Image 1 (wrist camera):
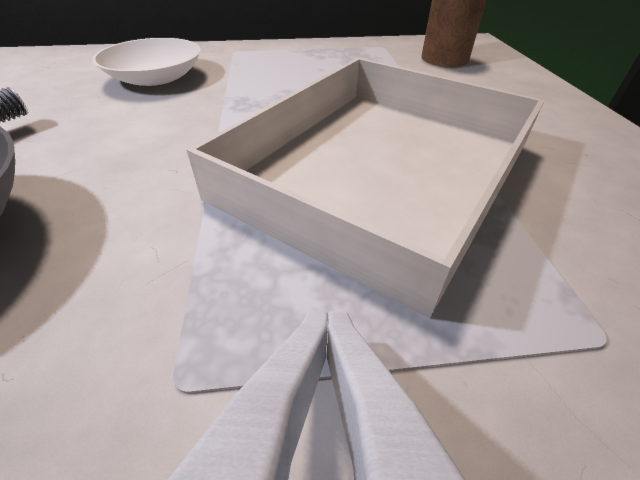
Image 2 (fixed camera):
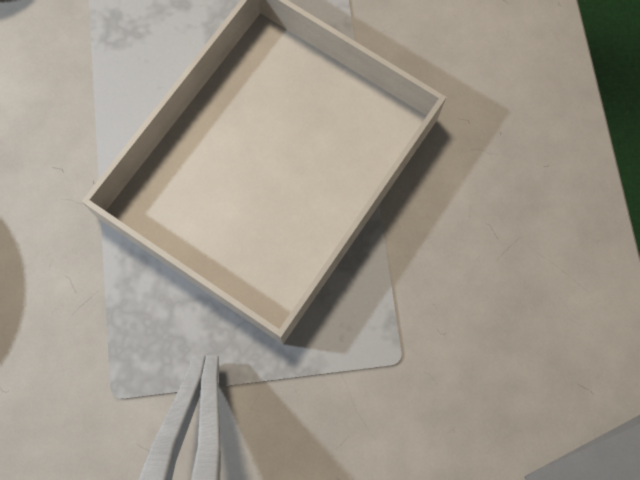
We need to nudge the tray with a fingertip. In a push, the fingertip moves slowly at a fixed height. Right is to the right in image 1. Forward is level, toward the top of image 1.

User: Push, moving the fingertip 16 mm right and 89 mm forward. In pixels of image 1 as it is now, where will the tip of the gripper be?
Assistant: [350, 205]

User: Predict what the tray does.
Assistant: It slides along with almost no turn.

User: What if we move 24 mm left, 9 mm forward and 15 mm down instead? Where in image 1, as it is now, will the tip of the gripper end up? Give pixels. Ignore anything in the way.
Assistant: [279, 327]

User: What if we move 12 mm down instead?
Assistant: [327, 340]
